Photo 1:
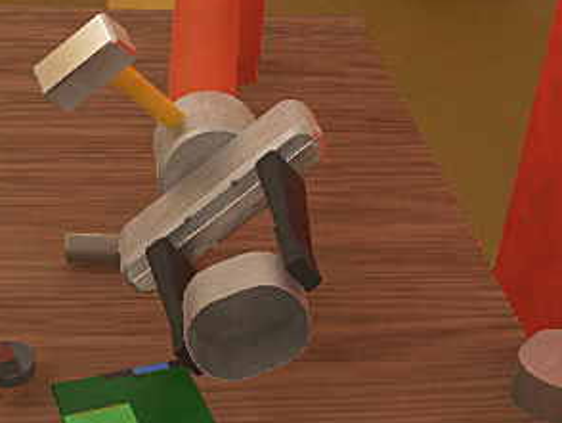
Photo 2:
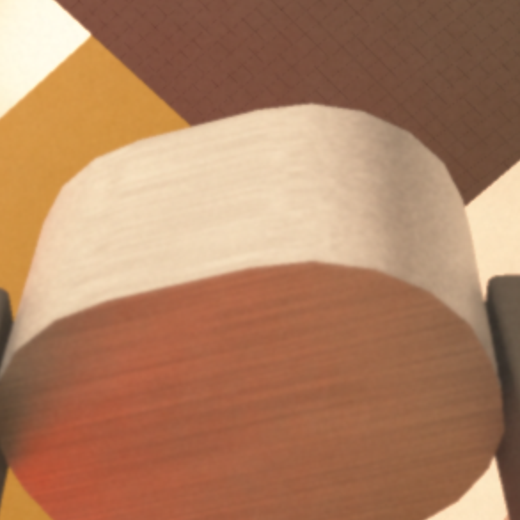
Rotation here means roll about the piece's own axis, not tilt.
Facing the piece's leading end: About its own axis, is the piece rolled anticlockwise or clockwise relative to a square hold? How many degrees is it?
clockwise, 17.3°
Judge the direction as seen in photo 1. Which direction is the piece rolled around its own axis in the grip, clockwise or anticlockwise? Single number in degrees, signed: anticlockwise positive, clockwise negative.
-17.3
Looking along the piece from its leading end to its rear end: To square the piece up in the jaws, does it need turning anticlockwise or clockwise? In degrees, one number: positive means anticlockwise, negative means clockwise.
+17.3
